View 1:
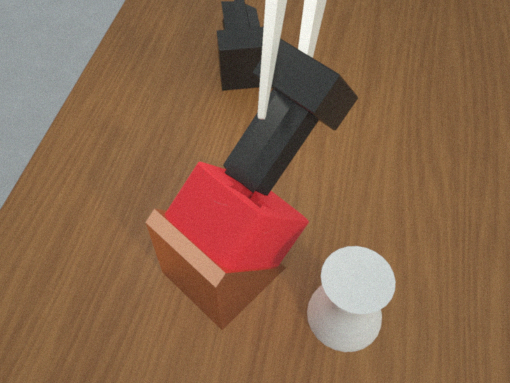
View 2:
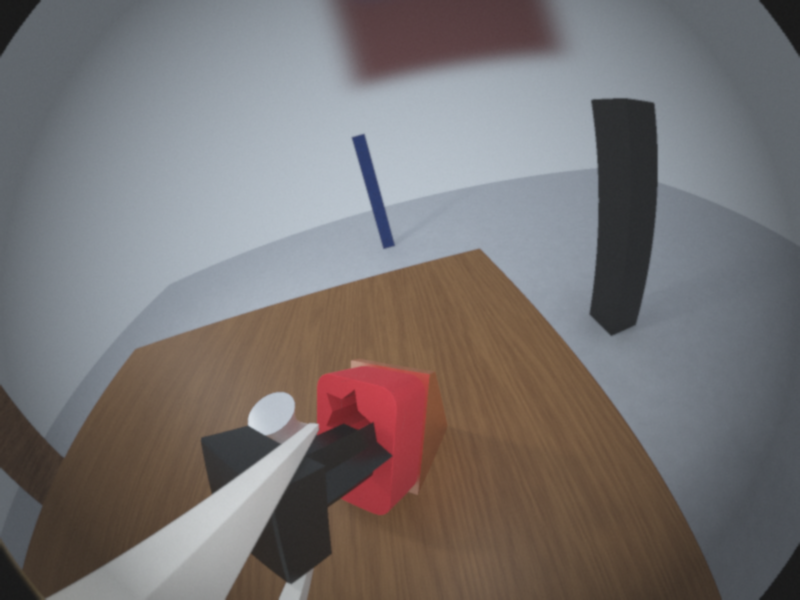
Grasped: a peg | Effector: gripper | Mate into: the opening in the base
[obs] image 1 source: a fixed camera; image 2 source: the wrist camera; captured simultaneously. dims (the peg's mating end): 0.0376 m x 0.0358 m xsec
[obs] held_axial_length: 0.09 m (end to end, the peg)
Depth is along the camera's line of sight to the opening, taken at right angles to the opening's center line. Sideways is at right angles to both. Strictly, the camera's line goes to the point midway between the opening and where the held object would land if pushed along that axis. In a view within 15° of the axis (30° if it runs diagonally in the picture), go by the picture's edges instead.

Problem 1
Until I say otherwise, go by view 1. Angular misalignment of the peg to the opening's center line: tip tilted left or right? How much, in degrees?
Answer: 0°
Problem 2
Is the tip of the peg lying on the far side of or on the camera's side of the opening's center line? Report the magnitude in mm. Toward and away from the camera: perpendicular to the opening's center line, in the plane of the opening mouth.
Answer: 20.9 mm to the far side
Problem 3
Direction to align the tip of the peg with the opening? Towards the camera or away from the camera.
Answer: towards
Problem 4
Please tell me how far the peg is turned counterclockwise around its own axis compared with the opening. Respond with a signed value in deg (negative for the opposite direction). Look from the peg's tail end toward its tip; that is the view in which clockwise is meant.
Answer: +1
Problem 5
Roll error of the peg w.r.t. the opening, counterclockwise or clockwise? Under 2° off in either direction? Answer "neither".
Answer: neither
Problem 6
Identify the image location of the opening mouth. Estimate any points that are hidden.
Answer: [249, 194]
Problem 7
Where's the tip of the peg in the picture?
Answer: [242, 181]
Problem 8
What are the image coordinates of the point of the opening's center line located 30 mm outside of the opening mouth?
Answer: [275, 155]
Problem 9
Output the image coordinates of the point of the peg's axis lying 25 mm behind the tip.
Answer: [263, 151]
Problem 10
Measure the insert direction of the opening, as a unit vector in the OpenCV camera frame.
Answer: [-0.55, 0.82, 0.16]
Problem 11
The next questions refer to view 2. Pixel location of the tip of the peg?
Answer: [365, 446]
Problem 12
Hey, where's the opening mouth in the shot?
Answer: [345, 416]
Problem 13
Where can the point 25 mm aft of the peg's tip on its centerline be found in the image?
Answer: [339, 462]
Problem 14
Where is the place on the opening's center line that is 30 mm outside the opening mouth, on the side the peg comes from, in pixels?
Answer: [311, 430]
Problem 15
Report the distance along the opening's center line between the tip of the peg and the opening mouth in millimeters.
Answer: 1.2 mm
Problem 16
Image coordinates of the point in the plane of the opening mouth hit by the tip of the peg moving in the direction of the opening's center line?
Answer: [366, 445]
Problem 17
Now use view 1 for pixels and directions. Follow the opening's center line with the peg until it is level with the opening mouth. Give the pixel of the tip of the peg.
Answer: [241, 183]
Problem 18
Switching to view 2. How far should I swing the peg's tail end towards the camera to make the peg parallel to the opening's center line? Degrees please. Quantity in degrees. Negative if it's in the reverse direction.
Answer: 0
